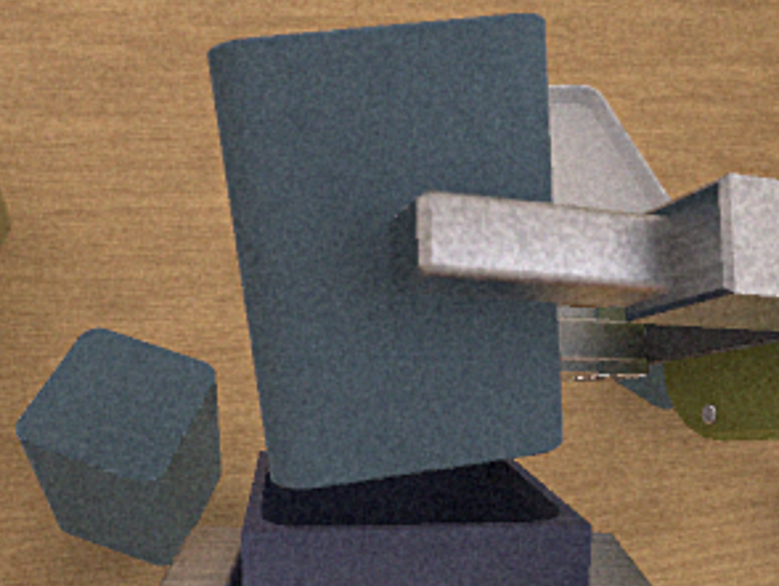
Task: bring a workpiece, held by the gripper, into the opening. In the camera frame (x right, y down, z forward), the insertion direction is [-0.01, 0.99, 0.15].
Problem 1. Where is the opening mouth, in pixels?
(397, 482)
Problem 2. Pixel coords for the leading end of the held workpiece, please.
(400, 428)
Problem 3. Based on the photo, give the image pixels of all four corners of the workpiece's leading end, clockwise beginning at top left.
(272, 411), (488, 381), (572, 449), (274, 494)
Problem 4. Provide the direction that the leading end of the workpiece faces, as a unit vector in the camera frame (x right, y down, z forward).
[0.11, 0.96, 0.26]
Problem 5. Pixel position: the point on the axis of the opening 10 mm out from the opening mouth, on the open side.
(398, 434)
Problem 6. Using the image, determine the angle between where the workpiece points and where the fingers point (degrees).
101.6°
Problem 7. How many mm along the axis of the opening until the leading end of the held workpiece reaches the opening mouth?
11 mm
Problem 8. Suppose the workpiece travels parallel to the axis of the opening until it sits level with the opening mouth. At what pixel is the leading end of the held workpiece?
(399, 479)
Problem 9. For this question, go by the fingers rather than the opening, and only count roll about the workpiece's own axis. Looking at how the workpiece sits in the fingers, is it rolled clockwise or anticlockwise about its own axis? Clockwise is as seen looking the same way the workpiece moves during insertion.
clockwise
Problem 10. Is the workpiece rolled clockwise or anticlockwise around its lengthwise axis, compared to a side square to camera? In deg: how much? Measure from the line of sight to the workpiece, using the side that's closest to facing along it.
anticlockwise, 7.9°
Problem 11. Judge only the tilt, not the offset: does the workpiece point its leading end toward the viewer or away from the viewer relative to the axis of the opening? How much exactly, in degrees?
away, 6.6°
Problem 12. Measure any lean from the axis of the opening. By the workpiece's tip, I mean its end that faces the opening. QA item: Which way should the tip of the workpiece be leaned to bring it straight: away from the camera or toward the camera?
The tip should be leaned 6.6° toward the camera.
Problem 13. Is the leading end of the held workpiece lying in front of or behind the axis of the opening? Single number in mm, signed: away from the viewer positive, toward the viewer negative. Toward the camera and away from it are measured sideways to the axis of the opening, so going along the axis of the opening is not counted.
2
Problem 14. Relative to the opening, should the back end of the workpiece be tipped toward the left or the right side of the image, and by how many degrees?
Toward the right side, 6.4 degrees
